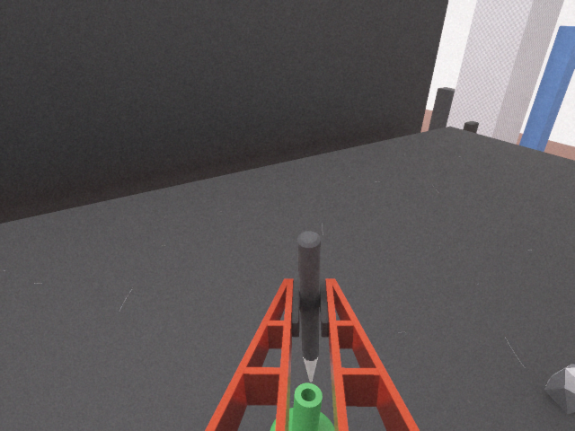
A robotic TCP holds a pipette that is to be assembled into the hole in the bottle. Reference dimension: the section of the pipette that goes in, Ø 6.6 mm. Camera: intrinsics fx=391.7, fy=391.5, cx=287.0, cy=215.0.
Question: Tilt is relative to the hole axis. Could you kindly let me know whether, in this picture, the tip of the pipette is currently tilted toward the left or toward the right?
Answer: The tip is tilted toward the right.
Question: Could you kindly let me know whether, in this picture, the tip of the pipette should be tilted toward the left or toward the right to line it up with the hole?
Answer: The tip should be tilted toward the left.
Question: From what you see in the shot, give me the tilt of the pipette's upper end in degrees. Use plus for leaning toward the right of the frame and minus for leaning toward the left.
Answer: -3°
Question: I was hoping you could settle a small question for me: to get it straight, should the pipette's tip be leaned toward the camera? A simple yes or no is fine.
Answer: Yes
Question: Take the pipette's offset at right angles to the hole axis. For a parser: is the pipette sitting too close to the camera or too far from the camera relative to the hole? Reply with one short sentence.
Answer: It is too close to the camera.
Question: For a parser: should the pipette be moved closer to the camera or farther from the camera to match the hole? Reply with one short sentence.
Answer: It should be moved farther from the camera.
